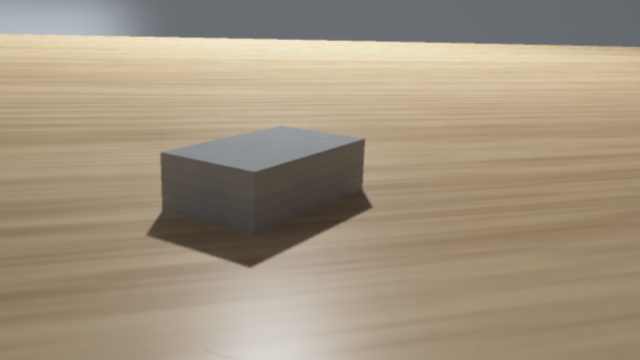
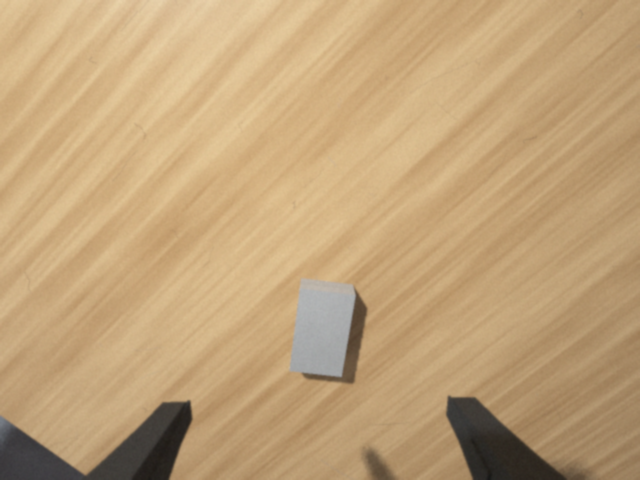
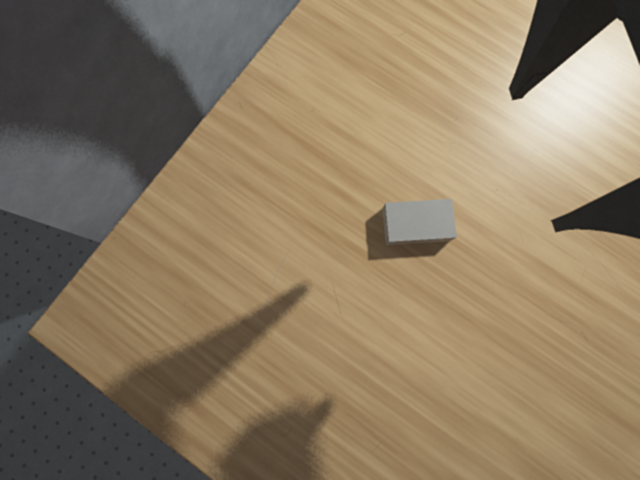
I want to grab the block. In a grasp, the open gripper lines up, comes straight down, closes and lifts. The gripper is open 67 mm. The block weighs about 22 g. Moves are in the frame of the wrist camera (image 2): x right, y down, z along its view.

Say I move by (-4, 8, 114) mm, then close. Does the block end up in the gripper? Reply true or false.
true
